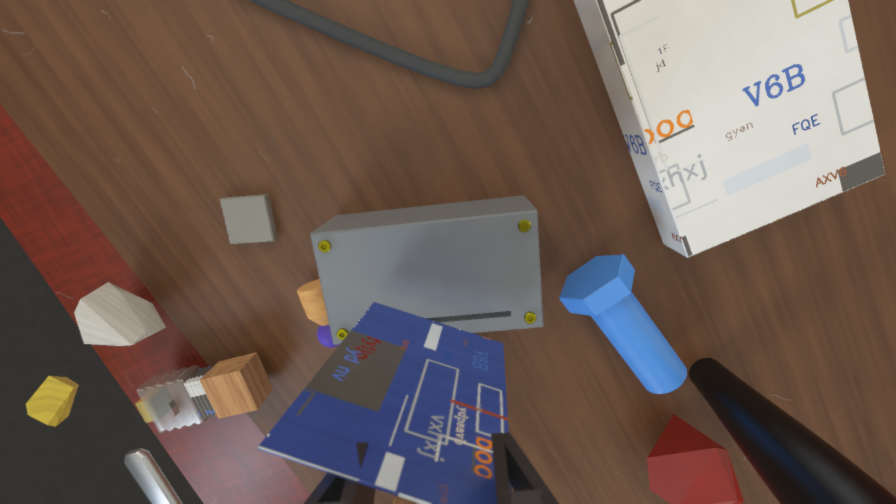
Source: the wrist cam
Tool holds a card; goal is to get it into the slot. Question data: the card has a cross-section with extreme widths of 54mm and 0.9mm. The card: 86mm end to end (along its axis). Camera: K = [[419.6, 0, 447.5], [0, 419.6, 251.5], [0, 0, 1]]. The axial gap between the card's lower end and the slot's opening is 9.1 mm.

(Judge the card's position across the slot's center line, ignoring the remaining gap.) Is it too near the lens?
Yes

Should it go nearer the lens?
No

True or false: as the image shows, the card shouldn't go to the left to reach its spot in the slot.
True

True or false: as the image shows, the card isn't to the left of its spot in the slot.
False

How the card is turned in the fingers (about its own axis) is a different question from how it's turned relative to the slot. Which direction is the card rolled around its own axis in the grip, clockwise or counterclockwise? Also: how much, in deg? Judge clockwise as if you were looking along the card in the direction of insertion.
Clockwise, 23 deg

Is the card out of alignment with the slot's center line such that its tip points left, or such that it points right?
Right

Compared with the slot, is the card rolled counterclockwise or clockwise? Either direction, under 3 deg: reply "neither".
Clockwise

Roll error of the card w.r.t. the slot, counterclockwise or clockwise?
Clockwise

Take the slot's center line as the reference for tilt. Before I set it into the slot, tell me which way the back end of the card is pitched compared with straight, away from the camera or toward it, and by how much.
Toward the camera by 3°

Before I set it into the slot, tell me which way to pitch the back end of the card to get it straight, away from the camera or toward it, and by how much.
Away from the camera by 3°

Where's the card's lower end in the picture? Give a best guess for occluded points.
[438, 323]

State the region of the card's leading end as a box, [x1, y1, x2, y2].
[376, 302, 499, 343]

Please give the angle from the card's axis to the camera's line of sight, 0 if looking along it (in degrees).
24 deg

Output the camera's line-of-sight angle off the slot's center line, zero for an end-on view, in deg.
26 deg

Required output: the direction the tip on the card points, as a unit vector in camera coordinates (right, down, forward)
[0.10, -0.22, 0.97]

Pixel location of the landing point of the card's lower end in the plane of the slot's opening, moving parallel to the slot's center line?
[439, 313]

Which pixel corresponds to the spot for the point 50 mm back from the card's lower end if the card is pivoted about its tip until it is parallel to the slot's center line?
[427, 401]
